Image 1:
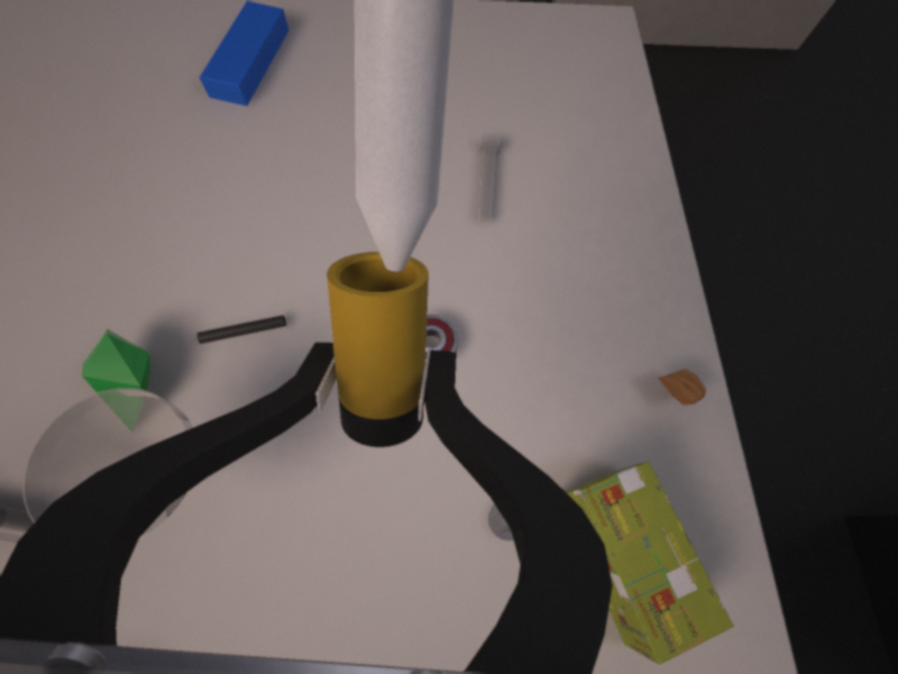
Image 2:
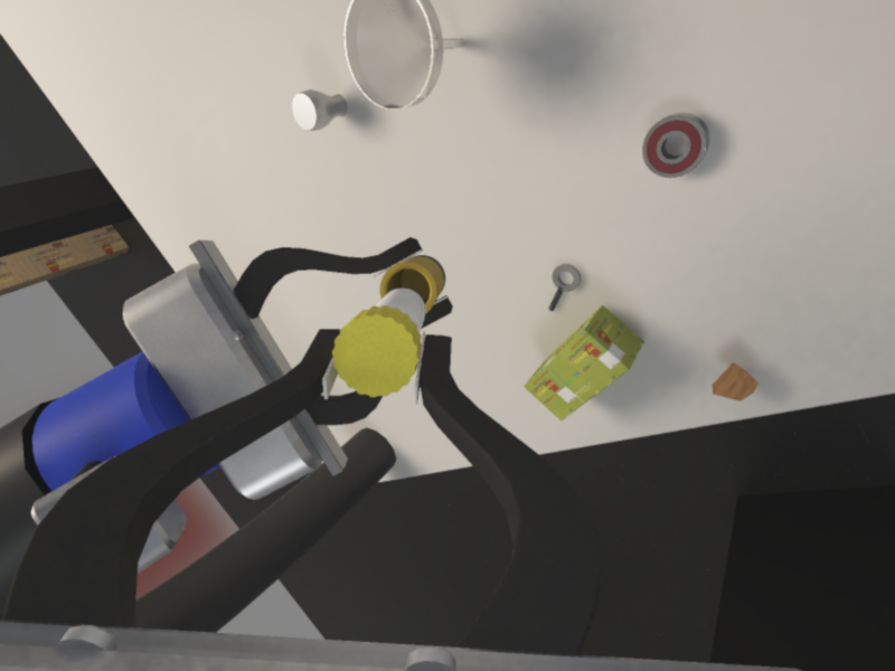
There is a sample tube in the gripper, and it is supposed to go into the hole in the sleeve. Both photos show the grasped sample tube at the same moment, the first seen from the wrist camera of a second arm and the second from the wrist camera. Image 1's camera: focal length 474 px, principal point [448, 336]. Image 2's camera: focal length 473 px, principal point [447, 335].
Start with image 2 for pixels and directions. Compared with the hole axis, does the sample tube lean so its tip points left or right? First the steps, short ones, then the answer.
Tip at [407, 303]
50 mm back along its center line: [388, 333]
If it were straight, that would be at [378, 333]
The difference has a component of 10.6 px right
At about 3.51 px/mm, that's 10.6 / 3.51 = 3.0 mm
Its rear end leans asin(3.0 / 50) = 3° that way, so its tip points left
Answer: Left
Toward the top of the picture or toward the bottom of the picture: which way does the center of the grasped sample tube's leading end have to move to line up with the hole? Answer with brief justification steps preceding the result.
Tip at [407, 303], hole at [408, 291]
Gap along the axis ≈ 2.5 mm
Pushed straight in, it lands at [408, 302]
Its miss has a component of 11.8 px toward the bottom of the picture
Scale that way ≈ 2.56 px/mm
Offset = 11.8 / 2.56 = 4.6 mm
Answer: Up
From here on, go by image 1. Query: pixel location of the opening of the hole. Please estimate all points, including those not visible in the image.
[378, 272]
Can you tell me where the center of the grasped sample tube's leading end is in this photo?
[395, 267]
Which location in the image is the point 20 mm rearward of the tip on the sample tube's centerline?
[398, 170]
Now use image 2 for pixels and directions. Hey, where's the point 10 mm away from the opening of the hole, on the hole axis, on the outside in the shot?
[403, 294]
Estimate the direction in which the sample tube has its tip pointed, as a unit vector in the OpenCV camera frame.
[0.02, -0.23, 0.97]
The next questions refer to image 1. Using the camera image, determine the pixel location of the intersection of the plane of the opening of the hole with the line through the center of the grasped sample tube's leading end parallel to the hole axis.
[395, 277]
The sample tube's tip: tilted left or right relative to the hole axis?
Left
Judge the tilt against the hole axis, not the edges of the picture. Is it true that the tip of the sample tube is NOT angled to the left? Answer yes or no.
no
